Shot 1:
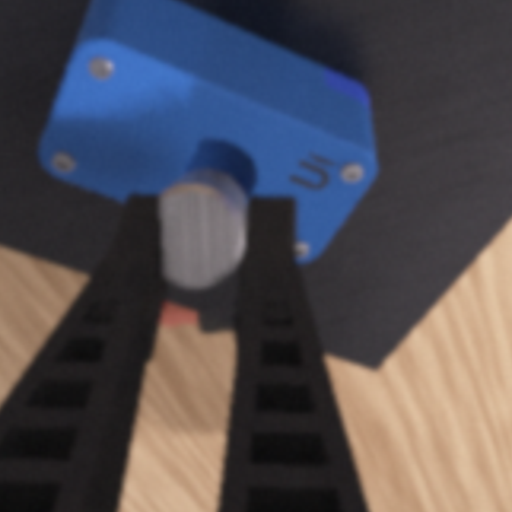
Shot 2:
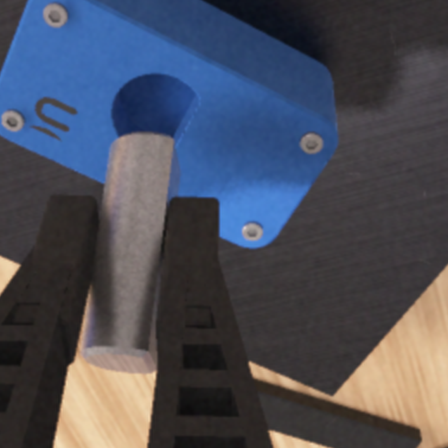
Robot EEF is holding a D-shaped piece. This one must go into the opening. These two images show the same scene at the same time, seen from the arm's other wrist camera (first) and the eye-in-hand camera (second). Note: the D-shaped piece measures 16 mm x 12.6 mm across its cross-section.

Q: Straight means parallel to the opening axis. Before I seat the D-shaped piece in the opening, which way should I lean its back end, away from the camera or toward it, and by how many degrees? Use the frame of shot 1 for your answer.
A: Away from the camera, by 33 degrees.

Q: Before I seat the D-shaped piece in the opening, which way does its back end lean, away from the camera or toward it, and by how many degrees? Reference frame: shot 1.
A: Toward the camera, by 33 degrees.

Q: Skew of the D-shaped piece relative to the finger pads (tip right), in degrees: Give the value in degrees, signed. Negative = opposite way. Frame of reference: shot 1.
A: -4

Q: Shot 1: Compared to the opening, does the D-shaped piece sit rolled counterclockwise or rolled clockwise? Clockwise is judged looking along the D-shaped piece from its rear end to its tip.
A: counterclockwise

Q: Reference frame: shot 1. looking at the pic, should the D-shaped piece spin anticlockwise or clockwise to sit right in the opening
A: clockwise
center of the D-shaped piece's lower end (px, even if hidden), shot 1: (206, 209)
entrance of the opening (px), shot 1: (212, 175)
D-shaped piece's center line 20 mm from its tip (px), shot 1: (200, 221)
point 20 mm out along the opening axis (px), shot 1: (206, 239)
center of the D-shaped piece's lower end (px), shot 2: (153, 149)
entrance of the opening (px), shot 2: (158, 117)
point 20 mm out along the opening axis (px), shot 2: (145, 169)
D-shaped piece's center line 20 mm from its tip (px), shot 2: (140, 250)
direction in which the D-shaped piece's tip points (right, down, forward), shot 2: [0.09, -0.94, 0.32]
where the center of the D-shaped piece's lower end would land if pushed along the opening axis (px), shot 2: (160, 120)
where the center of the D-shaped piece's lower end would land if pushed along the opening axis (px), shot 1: (210, 173)
